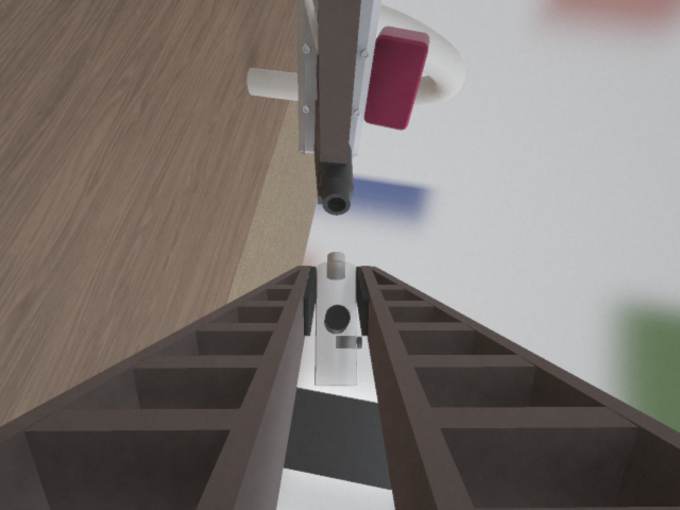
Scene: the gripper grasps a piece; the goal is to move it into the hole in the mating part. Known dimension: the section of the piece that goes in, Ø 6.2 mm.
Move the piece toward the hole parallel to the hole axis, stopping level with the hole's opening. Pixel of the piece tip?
(336, 212)

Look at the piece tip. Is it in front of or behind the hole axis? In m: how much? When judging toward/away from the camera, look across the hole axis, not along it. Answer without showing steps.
0.0038 m behind

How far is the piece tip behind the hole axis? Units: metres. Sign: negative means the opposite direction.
+0.0038

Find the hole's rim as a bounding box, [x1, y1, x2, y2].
[327, 197, 345, 211]

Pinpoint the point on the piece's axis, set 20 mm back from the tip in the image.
(336, 313)

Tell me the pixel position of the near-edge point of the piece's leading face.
(336, 251)

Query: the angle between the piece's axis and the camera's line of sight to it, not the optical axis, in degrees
65

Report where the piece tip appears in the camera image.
(336, 255)

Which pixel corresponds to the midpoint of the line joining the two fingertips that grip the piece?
(336, 280)

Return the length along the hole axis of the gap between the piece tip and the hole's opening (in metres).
0.0214

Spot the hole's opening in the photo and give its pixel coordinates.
(336, 205)

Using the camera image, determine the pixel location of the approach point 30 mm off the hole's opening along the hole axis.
(336, 268)

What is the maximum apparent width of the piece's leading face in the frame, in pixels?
18

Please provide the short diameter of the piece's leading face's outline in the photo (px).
8

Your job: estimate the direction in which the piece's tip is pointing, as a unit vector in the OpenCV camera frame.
[0.00, -0.90, 0.43]

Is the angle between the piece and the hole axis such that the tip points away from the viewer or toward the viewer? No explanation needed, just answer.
Toward

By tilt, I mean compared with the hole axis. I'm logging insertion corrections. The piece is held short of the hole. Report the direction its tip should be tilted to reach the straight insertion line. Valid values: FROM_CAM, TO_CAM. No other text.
FROM_CAM

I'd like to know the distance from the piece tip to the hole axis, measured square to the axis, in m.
0.0038
